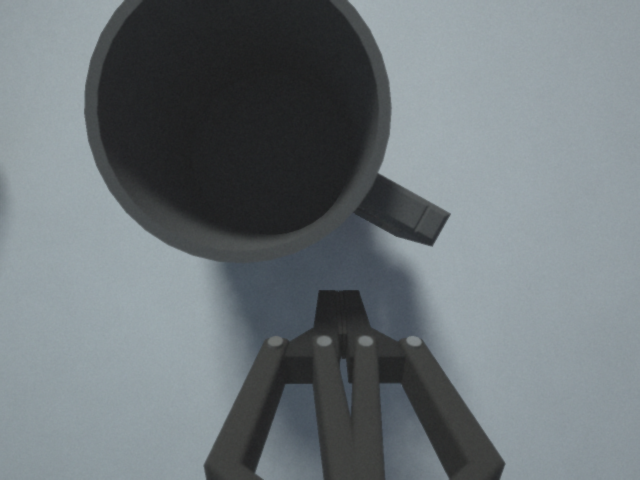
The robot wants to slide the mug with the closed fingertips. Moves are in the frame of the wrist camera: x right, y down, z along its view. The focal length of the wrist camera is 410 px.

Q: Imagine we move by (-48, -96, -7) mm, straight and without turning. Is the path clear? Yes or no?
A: No
